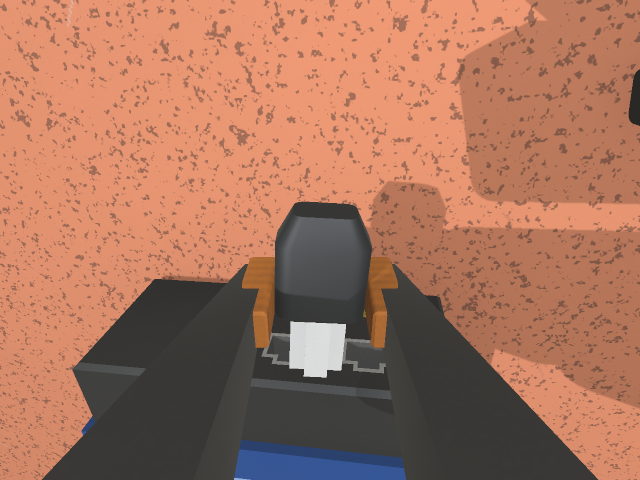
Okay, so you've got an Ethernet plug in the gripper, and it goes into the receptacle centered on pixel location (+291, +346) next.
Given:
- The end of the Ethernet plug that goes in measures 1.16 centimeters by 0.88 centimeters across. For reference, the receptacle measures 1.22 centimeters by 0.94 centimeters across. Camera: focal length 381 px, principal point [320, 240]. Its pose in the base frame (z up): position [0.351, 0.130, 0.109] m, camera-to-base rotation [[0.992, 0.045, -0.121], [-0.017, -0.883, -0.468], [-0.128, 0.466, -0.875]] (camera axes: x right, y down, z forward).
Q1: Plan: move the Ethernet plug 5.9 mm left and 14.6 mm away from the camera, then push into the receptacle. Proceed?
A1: Not yet. Tilt the Ethernet plug's back end 4.4° left, pivoting on its tip. Twist it 7.3° clockwise, as seen from its back end. Then make that move, and guide it straight in.
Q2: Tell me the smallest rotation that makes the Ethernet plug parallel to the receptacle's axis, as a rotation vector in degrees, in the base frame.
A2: [2, 0, 4]
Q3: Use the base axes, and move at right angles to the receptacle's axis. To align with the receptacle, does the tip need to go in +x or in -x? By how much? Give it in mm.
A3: 8.7 mm -x
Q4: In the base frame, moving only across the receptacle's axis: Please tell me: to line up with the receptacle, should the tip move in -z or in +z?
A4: -z
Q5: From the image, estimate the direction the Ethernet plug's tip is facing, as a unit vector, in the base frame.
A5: [-0.07, -1.00, 0.04]
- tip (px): [315, 359]
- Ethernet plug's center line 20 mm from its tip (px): [320, 286]
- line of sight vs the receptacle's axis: 46.8°
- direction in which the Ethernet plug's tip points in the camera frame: [-0.06, 0.90, 0.44]
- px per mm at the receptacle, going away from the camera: 2.6
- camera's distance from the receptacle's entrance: 10.9 cm
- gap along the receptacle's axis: 9.1 mm
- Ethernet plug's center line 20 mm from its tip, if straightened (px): [313, 288]
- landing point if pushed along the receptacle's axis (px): [316, 387]
